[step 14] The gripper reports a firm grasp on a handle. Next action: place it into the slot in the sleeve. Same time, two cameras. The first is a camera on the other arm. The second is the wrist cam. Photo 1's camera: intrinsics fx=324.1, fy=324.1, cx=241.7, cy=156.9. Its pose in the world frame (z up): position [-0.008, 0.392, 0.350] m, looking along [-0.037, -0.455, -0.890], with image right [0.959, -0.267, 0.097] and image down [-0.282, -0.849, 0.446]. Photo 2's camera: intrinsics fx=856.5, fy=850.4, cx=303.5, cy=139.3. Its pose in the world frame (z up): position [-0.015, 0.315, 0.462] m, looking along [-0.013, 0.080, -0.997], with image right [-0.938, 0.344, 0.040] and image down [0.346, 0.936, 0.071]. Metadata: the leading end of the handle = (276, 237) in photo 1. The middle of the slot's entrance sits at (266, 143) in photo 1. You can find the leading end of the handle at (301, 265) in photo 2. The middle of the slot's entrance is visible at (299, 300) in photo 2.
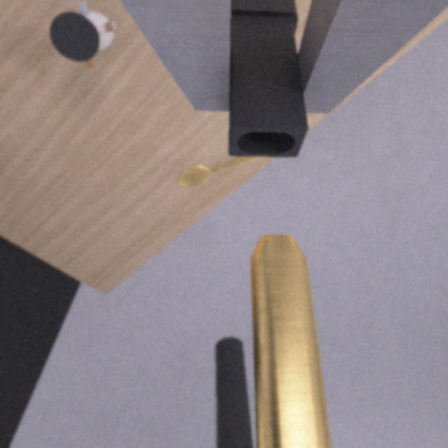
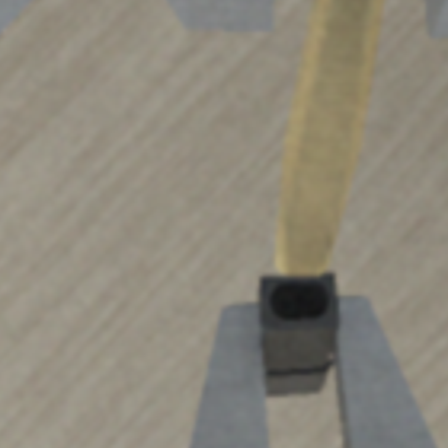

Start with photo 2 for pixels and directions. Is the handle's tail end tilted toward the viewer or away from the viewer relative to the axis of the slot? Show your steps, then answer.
Leading end at (301, 265)
50 mm back along its center line: (321, 152)
If it were straight, that would be at (322, 141)
The difference has a component of 11.3 px toward the viewer
At about 6.47 px/mm, that's 11.3 / 6.47 = 1.7 mm
Its tail end leans asin(1.7 / 50) = 2° that way, so its leading end points away from the viewer
Answer: toward
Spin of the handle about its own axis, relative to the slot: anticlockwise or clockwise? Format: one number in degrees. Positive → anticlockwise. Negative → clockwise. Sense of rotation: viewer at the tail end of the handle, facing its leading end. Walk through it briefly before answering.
Across its leading end, its midline runs from (284, 265) to (317, 266)
Matched to the slot, that would run from (284, 266) to (317, 264)
So it's rolled about 5° clockwise
Answer: -5
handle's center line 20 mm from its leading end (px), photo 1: (287, 365)
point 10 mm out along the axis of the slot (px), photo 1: (268, 184)
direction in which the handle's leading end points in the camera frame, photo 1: [-0.02, -0.83, 0.55]
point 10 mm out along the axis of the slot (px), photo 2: (302, 285)
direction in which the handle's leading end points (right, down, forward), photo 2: [-0.06, 0.44, 0.90]
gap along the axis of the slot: 21.0 mm
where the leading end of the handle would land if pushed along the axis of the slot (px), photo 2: (294, 299)
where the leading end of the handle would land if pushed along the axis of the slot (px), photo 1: (270, 144)
